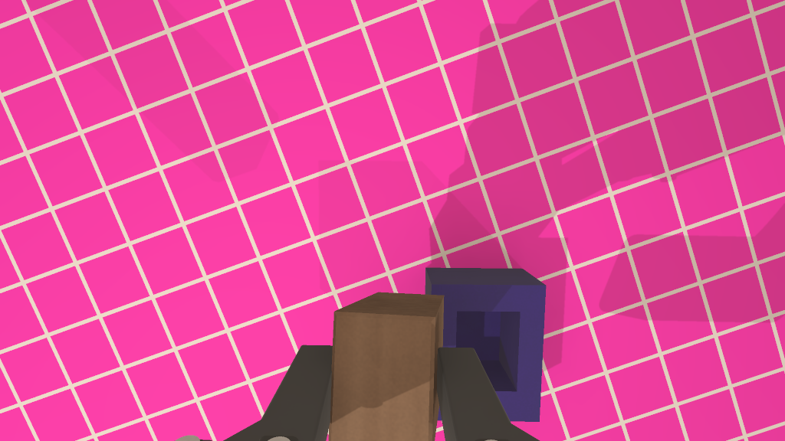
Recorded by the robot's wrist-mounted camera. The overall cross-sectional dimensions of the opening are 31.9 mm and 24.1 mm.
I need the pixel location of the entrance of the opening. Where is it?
(487, 351)
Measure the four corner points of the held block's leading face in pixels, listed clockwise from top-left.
(380, 294), (441, 297), (439, 383), (377, 378)
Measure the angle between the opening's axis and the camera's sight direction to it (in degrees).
26 degrees
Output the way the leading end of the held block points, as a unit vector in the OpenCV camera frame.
[0.16, 0.08, 0.98]
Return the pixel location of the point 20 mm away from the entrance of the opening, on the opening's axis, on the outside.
(500, 376)
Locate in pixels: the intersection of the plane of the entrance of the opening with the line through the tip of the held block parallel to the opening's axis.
(408, 325)
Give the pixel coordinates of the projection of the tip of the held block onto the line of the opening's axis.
(494, 366)
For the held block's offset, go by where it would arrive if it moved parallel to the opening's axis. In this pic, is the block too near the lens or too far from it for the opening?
Too near
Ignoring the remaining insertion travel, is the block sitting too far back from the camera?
No.
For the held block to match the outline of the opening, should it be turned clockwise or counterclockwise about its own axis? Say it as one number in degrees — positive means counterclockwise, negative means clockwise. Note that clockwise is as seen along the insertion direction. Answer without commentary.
1
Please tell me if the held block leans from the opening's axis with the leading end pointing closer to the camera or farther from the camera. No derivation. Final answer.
farther
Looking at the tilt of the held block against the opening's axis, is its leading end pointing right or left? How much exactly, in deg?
right, 5 degrees
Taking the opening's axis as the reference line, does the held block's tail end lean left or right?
left
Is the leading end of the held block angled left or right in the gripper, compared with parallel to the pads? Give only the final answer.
right
